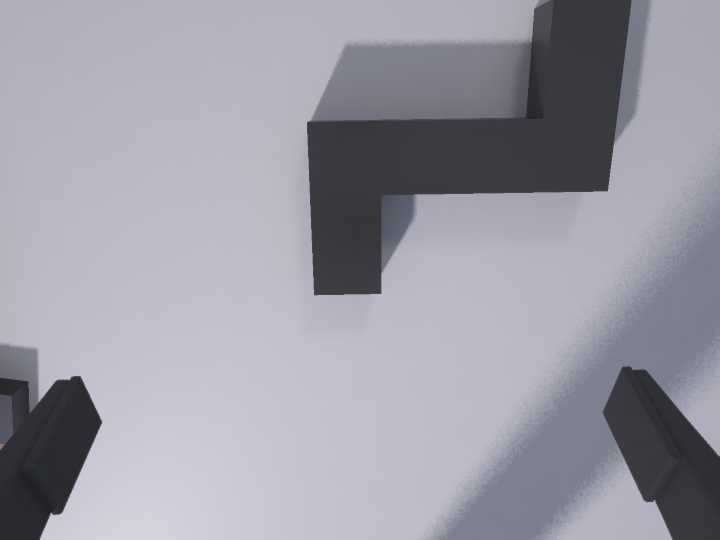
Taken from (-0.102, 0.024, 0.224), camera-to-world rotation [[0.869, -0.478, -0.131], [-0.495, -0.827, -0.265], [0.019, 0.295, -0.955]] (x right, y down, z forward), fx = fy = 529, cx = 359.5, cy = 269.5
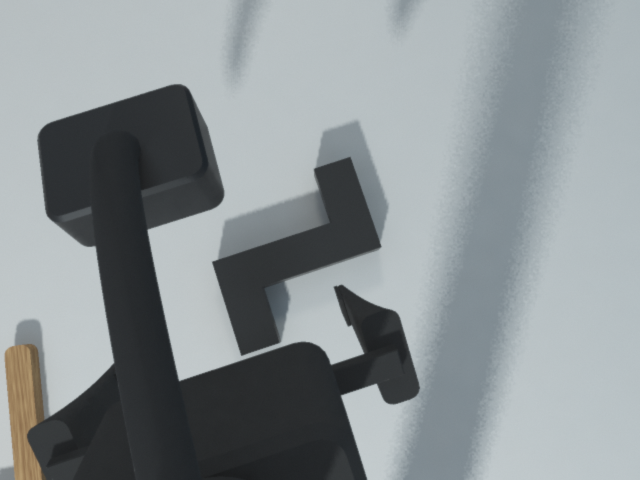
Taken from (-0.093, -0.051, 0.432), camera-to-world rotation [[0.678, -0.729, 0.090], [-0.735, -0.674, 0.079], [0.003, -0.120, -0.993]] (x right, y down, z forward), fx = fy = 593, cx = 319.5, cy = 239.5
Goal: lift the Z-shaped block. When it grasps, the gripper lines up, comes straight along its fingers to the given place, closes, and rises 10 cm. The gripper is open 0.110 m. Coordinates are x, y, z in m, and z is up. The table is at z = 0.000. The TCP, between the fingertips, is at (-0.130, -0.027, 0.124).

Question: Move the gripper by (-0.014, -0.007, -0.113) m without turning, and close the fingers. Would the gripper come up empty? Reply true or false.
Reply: false
